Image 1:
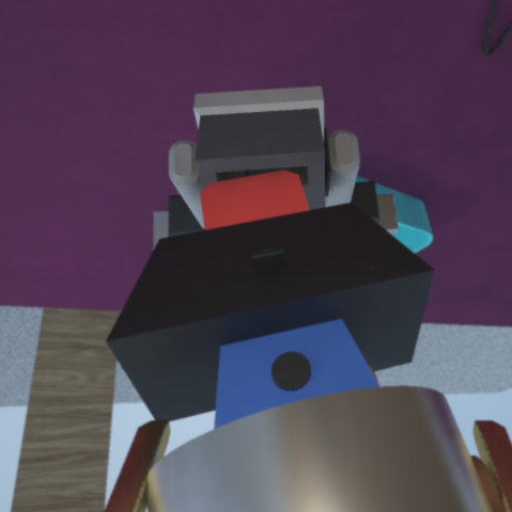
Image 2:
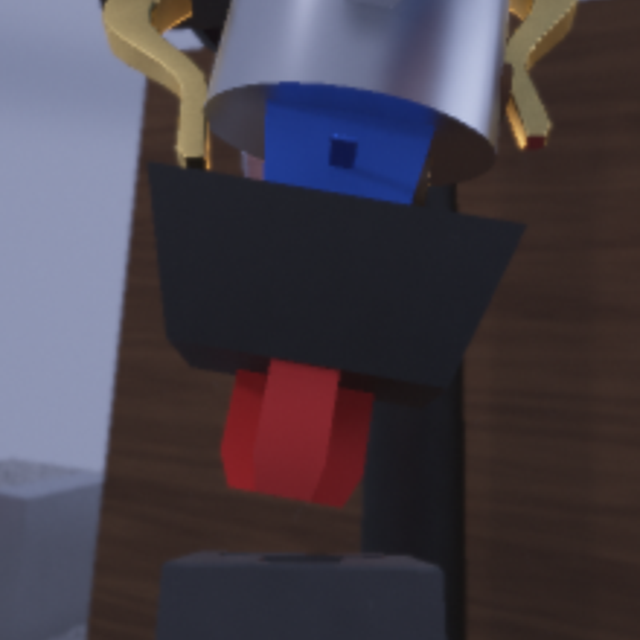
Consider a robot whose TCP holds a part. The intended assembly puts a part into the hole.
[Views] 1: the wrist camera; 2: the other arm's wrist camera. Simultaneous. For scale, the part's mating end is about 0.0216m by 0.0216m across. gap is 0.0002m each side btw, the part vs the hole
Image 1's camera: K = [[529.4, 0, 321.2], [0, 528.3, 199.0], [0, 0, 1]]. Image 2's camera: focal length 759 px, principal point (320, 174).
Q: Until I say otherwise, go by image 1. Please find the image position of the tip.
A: (251, 201)
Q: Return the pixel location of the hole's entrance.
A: (266, 201)
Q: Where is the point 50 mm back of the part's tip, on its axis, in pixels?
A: (296, 404)
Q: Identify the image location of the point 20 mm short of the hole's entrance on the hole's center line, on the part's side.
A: (267, 263)
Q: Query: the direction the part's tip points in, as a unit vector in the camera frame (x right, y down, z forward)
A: [-0.24, -0.71, 0.67]
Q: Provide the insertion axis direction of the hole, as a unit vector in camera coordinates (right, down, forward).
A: [-0.09, -0.71, 0.70]
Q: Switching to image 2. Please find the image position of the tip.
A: (284, 497)
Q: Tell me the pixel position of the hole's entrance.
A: (302, 558)
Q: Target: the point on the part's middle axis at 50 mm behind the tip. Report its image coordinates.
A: (340, 176)
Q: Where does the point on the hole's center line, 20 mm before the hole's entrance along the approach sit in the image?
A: (306, 396)
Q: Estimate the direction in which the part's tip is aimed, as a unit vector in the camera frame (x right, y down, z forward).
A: [-0.17, 0.90, -0.39]
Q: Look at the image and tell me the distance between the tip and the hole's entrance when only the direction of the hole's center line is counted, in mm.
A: 7.3 mm
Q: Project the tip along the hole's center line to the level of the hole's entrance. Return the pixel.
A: (282, 555)
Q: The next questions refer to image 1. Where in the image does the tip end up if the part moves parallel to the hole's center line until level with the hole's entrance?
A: (251, 180)
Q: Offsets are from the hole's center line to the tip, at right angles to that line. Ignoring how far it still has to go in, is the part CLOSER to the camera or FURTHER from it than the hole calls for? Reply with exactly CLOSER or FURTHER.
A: CLOSER
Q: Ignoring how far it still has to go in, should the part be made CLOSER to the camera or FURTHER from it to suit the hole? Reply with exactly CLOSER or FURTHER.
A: FURTHER
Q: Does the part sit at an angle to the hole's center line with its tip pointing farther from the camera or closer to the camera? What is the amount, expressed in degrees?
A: 0°
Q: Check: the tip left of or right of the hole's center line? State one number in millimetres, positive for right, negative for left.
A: -3.5
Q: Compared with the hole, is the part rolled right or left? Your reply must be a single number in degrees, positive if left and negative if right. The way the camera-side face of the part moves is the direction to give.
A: 0
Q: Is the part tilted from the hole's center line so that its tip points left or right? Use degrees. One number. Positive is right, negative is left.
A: -9
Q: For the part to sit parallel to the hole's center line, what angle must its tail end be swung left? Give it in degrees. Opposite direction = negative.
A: 9
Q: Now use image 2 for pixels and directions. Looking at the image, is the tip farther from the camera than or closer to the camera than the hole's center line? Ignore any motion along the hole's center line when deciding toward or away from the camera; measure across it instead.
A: farther
